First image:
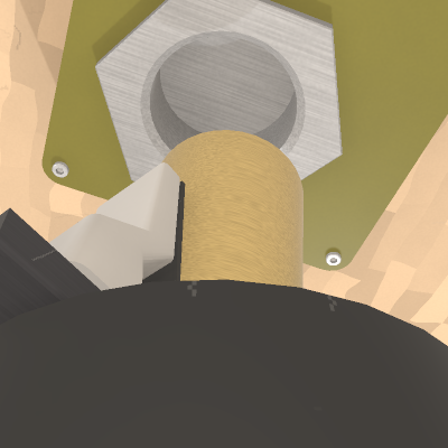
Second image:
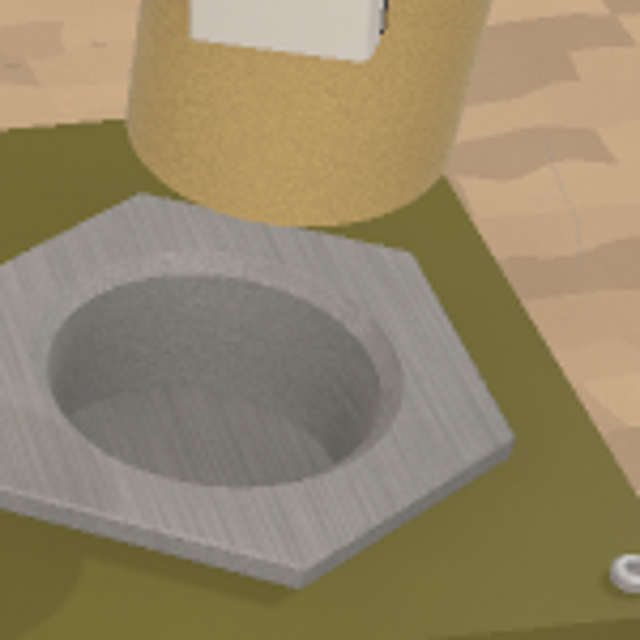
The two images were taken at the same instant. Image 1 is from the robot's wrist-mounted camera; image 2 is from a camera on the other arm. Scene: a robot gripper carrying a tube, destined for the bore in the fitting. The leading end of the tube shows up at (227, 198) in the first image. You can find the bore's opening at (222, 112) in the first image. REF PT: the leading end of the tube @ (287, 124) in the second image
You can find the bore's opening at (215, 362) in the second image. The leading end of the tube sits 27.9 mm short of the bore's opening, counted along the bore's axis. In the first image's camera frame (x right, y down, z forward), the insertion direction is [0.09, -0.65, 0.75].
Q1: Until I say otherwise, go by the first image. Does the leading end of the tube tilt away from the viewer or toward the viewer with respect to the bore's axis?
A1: away
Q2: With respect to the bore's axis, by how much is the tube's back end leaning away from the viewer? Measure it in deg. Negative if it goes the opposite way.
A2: -2
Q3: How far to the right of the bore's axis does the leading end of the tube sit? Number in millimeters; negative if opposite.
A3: 4.0
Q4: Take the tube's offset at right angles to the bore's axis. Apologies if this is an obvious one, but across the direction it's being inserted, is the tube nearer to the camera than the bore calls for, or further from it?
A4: further
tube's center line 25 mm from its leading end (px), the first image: (215, 267)
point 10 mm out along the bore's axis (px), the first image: (219, 132)
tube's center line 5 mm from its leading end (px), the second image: (295, 85)
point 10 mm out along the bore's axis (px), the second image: (228, 292)
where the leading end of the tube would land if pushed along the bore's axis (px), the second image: (245, 329)
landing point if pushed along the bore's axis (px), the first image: (234, 136)
